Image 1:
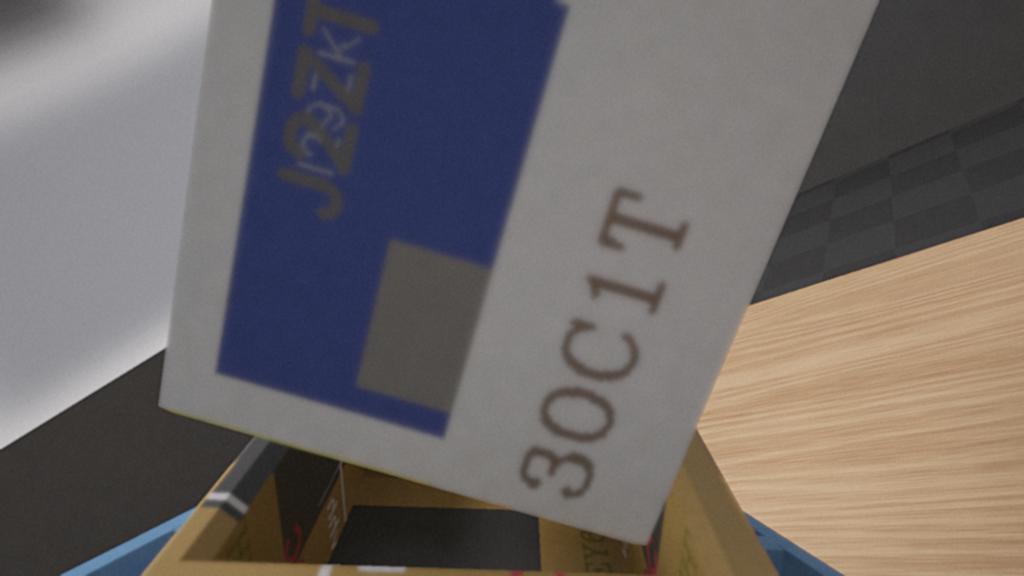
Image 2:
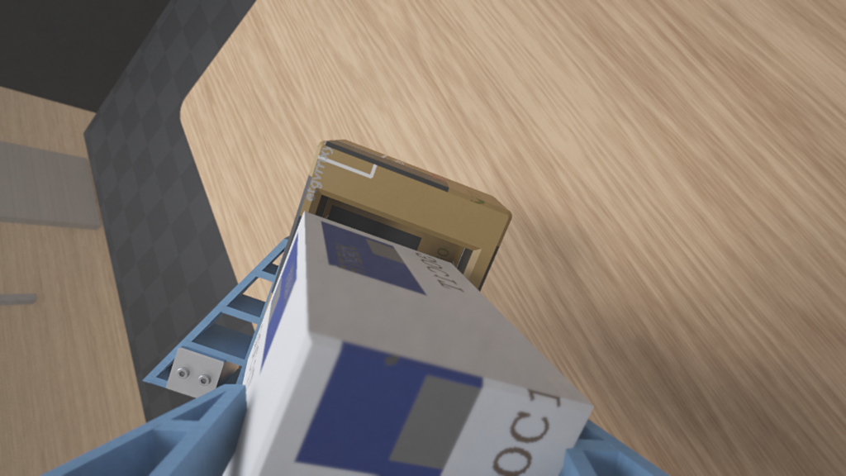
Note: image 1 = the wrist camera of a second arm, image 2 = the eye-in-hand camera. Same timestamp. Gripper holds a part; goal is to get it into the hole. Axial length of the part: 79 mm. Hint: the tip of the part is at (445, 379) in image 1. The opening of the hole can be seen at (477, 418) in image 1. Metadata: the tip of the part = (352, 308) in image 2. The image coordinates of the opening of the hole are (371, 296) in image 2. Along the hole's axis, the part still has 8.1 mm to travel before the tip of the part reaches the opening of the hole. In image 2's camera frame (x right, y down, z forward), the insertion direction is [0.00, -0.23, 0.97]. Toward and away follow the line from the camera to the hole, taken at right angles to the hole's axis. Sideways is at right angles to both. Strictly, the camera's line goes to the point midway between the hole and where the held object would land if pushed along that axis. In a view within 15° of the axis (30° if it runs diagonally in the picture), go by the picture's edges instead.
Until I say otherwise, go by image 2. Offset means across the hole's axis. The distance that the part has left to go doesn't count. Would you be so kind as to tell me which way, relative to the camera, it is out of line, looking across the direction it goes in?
Away from the camera

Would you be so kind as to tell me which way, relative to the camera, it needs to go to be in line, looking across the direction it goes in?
Toward the camera

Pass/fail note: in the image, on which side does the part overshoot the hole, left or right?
Left

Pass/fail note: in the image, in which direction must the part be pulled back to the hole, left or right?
Right

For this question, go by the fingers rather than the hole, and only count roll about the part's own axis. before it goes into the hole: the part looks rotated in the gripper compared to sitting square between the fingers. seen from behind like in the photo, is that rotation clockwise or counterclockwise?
clockwise

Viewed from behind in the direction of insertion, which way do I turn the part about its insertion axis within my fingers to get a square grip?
Anticlockwise

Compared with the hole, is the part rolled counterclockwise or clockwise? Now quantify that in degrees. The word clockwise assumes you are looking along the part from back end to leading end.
3 degrees clockwise
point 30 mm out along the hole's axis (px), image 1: (477, 227)
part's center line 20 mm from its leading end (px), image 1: (482, 249)
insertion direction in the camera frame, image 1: [-0.02, 0.95, 0.31]
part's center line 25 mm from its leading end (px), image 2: (362, 345)
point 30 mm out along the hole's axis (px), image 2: (358, 335)
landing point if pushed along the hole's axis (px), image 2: (356, 299)
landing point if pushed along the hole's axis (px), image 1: (446, 427)
